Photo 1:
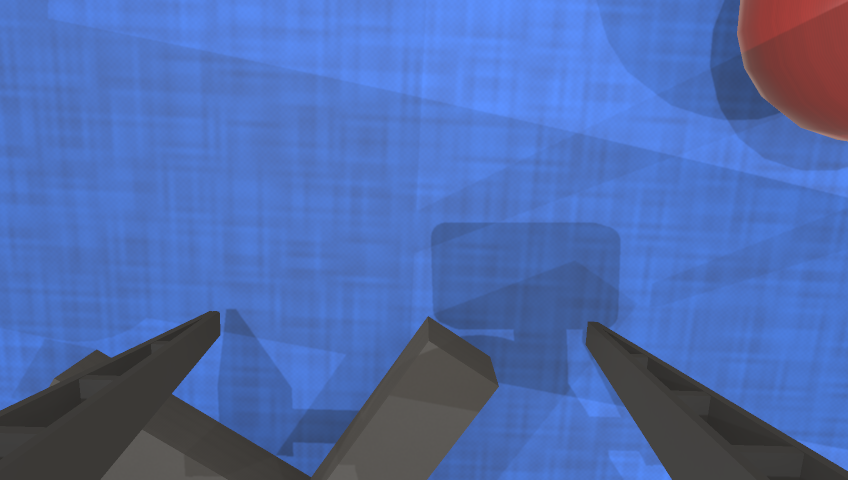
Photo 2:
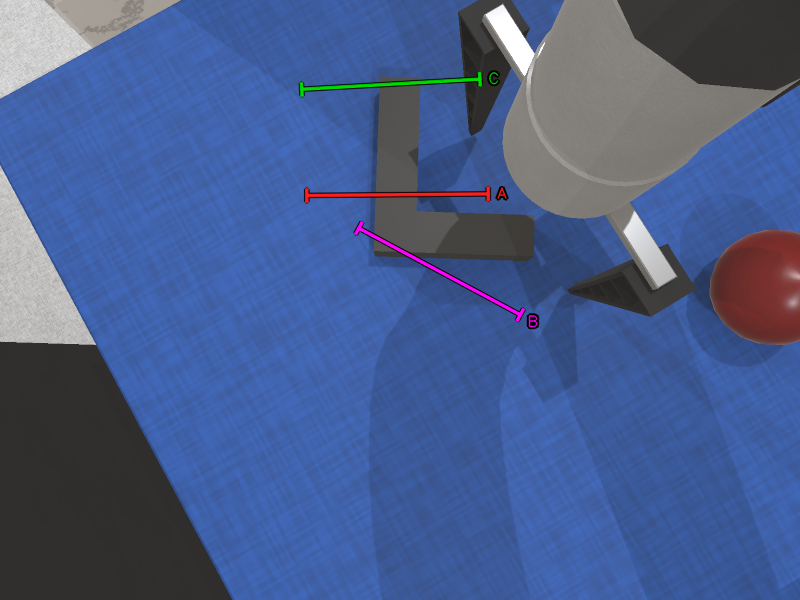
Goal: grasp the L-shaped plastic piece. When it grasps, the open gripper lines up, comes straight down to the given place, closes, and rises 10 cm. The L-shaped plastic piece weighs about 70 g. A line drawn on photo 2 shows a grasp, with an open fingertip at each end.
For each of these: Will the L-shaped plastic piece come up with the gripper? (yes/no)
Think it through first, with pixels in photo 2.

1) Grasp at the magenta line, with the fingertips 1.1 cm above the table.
Open fingertips: (358, 228) and (520, 314)
Way in: clear.
The fingers overlap it by 0.9 cm from their tips.
They only catch its edge, so the first finger pushes it aside.
Answer: no
